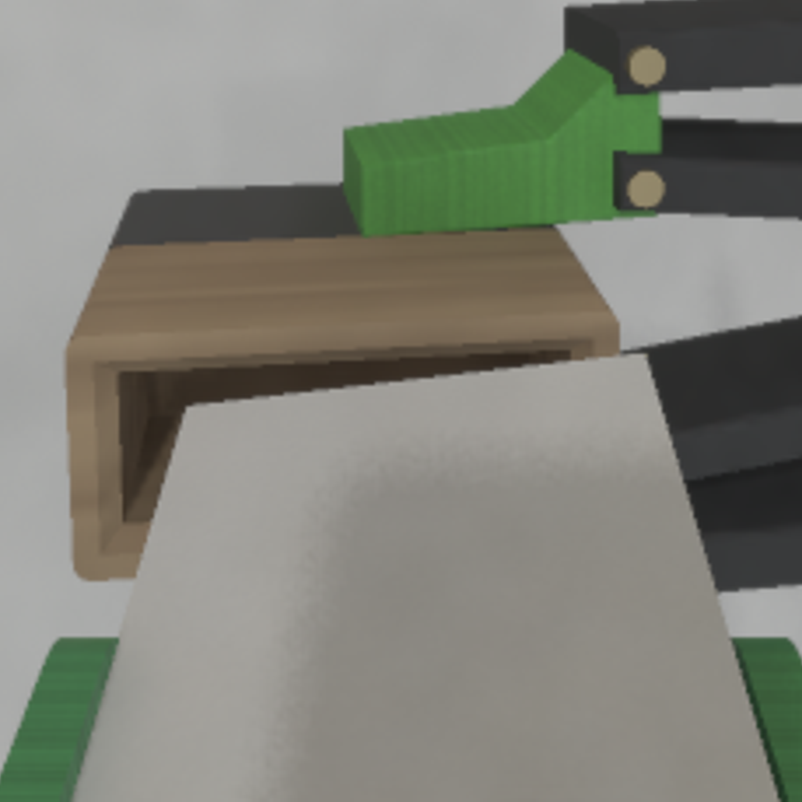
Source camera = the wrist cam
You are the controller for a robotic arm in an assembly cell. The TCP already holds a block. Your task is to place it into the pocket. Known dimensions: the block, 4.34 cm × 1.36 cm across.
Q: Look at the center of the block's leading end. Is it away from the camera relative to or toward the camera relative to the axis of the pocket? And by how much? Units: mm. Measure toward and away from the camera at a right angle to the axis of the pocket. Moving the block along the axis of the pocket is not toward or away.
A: Toward, 2 mm
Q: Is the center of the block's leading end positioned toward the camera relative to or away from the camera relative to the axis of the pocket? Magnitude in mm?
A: Toward, 2 mm
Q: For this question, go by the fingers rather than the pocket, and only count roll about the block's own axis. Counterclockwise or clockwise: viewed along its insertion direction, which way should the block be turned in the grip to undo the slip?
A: It should be turned clockwise in the grip.
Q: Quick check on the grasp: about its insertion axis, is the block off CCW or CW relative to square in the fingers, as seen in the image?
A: CCW
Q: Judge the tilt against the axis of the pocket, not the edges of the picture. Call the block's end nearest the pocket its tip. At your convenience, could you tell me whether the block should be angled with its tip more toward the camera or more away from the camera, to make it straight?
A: Away
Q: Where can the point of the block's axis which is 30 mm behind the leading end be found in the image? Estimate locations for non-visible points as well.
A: (423, 692)
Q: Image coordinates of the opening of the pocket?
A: (350, 445)
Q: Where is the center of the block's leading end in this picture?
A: (423, 438)
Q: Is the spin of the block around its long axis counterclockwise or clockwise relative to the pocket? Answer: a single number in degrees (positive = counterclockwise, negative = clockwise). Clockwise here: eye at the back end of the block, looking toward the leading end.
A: +8
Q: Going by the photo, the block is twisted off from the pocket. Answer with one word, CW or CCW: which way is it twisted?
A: CCW
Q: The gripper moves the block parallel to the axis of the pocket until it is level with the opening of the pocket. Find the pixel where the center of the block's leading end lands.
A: (417, 409)
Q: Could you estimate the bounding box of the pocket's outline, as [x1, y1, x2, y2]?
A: [114, 357, 574, 535]
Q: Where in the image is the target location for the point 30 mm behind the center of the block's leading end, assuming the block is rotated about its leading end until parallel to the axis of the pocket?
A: (466, 635)
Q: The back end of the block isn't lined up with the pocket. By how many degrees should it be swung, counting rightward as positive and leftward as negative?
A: +7°
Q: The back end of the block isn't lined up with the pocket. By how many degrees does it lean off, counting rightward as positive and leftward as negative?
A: -7°
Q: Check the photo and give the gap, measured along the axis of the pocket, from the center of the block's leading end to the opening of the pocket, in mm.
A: 6 mm
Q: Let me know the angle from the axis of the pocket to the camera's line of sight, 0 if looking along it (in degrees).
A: 27 degrees
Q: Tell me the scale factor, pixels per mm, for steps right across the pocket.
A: 10.1
